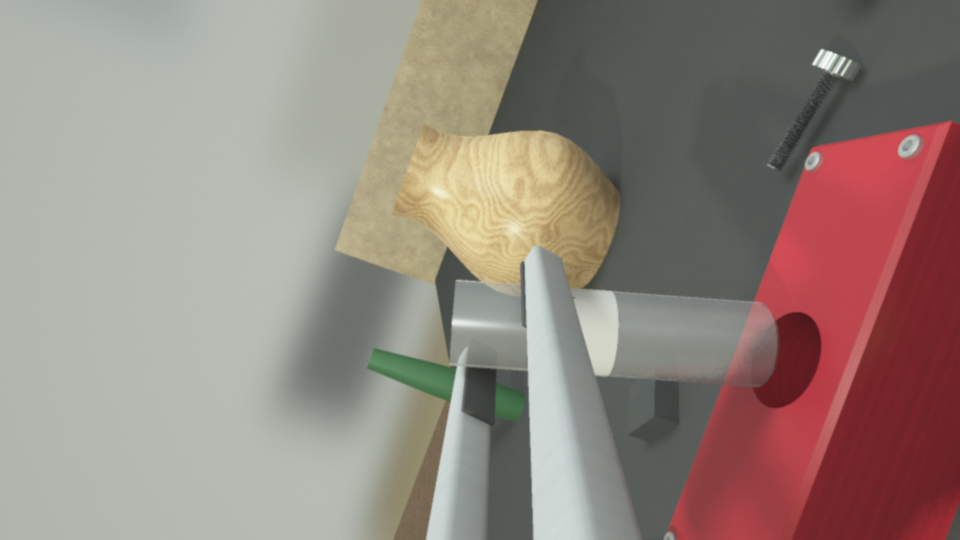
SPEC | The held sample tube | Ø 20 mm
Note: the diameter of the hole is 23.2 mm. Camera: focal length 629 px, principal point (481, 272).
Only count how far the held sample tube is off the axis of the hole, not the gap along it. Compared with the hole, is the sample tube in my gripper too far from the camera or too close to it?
It's too far from the camera.
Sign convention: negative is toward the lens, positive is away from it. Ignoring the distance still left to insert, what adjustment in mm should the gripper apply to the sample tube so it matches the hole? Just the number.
-4.7
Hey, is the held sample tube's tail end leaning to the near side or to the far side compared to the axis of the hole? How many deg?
Far side, 6 deg
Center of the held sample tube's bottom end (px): (760, 344)
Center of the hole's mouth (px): (783, 359)
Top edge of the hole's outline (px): (802, 312)
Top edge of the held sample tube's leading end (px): (763, 307)
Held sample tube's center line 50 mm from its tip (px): (550, 329)
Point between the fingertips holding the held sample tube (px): (508, 308)
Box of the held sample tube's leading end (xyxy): [743, 306, 779, 382]
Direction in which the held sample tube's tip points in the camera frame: [1.00, 0.07, 0.03]
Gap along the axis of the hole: 0.38 cm
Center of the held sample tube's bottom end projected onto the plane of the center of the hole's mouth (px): (774, 349)
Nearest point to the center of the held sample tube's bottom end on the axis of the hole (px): (769, 354)
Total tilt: 17 deg
